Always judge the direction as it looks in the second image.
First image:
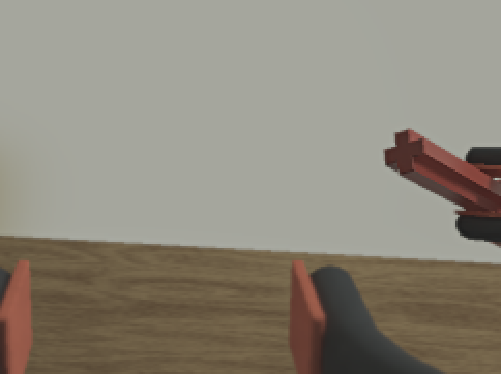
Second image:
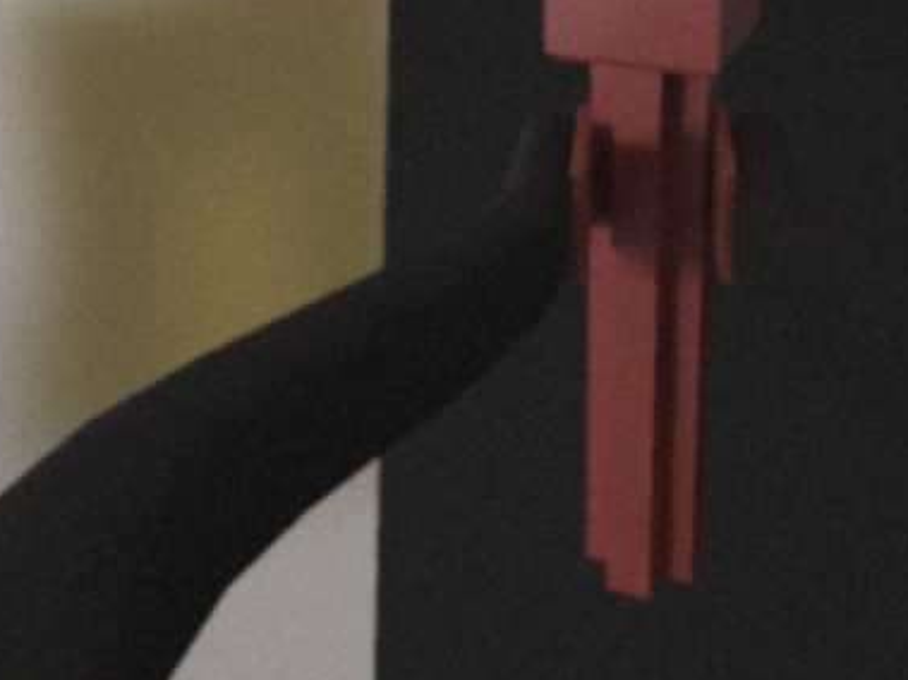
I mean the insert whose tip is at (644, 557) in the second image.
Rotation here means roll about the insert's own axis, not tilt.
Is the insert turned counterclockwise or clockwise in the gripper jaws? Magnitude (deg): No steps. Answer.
Clockwise, 18 deg
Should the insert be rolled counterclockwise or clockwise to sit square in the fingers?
Counterclockwise
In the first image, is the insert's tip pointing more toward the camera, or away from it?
Toward
